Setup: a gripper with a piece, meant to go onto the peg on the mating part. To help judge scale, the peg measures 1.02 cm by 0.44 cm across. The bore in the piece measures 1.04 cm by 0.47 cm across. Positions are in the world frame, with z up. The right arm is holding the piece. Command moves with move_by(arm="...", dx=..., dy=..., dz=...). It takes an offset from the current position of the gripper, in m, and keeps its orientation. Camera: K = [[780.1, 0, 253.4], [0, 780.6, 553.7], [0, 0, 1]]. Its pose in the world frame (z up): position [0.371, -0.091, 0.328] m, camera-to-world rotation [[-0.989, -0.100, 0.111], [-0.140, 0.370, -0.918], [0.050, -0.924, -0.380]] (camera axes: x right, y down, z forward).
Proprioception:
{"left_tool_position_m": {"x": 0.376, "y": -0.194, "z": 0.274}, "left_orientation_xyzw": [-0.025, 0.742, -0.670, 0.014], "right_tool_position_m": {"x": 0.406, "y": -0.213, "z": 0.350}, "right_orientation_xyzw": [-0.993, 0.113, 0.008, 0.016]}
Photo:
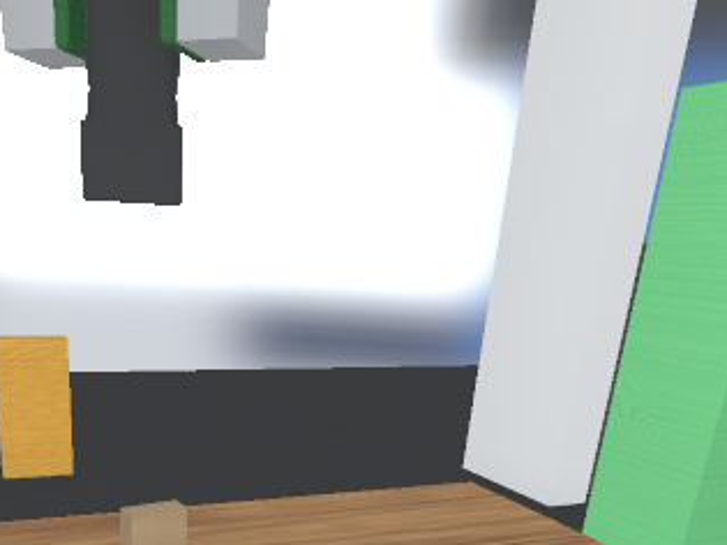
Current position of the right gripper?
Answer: {"x": 0.406, "y": -0.213, "z": 0.350}
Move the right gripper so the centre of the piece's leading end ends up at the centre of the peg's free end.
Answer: move_by(arm="right", dx=-0.004, dy=0.004, dz=-0.046)
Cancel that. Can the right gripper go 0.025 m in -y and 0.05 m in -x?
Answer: move_by(arm="right", dx=-0.050, dy=-0.025, dz=0.000)
